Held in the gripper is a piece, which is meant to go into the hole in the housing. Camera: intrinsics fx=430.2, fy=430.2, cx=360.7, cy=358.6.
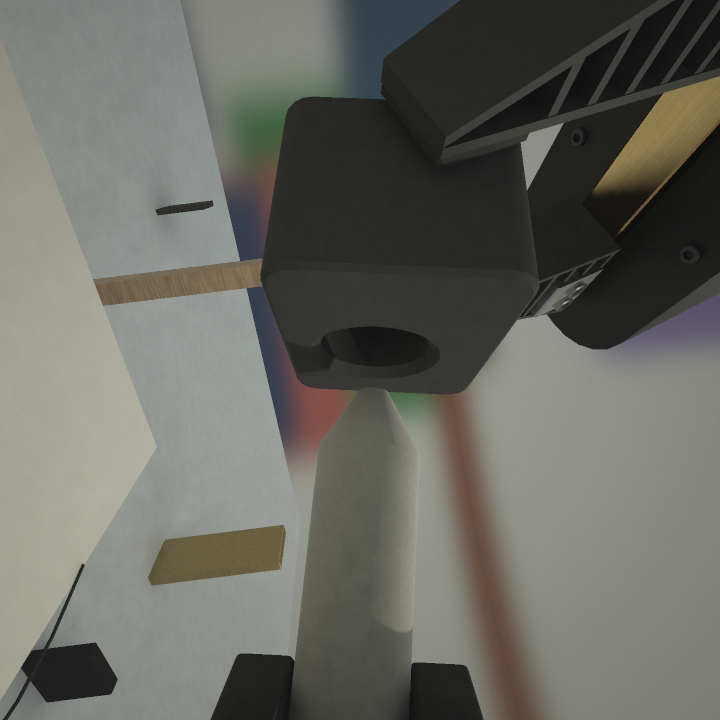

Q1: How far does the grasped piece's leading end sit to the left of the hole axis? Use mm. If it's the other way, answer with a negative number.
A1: 0

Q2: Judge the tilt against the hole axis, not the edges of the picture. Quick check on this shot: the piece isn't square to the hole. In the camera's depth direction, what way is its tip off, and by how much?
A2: Toward the camera, 4.7°

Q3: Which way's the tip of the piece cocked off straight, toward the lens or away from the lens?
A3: Toward

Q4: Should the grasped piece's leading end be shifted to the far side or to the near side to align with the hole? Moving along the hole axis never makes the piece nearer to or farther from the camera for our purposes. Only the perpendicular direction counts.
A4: near side

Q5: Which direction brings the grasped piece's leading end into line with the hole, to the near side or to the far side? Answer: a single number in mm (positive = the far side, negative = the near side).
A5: -4

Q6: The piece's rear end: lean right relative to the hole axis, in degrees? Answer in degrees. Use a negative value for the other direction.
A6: -2.3

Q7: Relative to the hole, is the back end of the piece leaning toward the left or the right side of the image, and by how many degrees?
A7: Toward the left side, 2.3 degrees

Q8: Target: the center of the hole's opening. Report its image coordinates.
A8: (374, 356)

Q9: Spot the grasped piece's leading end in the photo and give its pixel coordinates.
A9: (373, 391)

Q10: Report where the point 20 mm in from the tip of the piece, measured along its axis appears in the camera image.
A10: (364, 506)

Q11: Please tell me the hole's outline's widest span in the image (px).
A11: 109 px

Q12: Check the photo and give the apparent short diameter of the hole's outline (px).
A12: 43 px

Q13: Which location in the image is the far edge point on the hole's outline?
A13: (373, 375)

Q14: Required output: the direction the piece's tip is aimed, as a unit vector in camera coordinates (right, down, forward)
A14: [0.08, -0.95, 0.31]

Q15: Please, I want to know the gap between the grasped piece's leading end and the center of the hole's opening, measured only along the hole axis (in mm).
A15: 5 mm

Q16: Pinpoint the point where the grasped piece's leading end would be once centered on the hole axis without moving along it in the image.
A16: (373, 383)

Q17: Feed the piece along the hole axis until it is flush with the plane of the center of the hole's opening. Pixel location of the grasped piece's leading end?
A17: (374, 365)

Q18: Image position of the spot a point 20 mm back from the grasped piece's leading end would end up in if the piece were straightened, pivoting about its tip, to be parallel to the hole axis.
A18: (369, 506)
